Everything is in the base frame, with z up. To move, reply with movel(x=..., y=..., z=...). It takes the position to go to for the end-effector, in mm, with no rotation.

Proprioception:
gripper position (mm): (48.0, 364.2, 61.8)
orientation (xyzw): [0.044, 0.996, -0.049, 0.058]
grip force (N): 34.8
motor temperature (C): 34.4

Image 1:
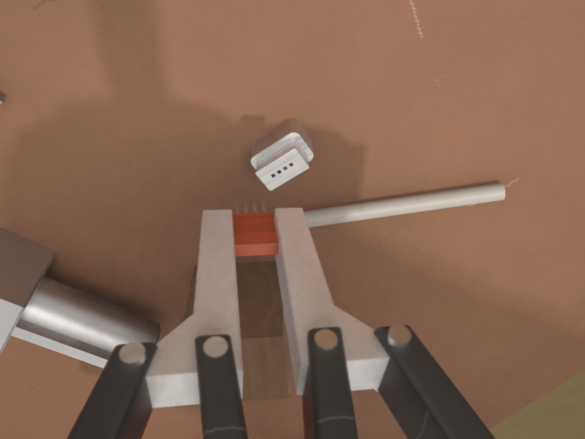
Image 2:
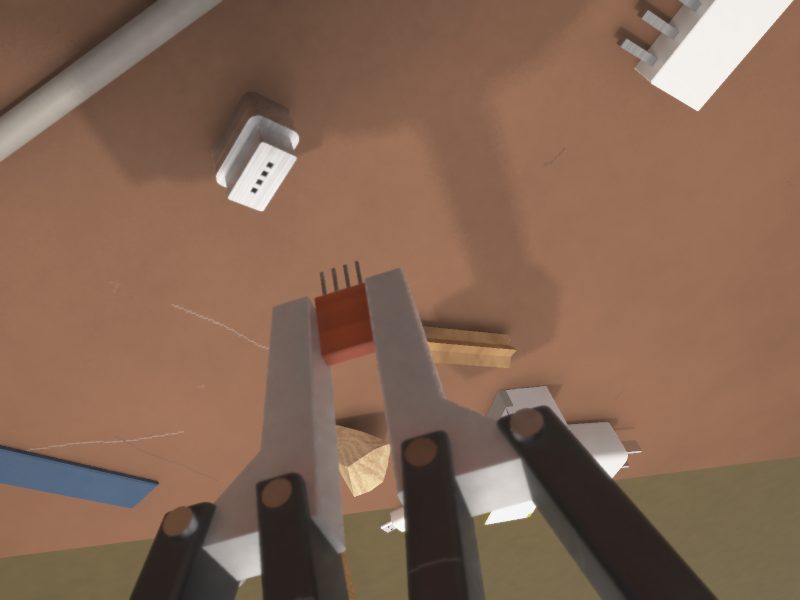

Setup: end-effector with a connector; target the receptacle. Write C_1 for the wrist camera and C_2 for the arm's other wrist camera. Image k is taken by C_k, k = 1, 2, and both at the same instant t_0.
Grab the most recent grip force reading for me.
34.8 N
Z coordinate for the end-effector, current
61.8 mm
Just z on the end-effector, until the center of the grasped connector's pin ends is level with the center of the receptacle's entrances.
movel(x=48.0, y=364.2, z=30.9)
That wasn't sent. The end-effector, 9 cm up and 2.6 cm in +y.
movel(x=48.0, y=390.2, z=151.8)
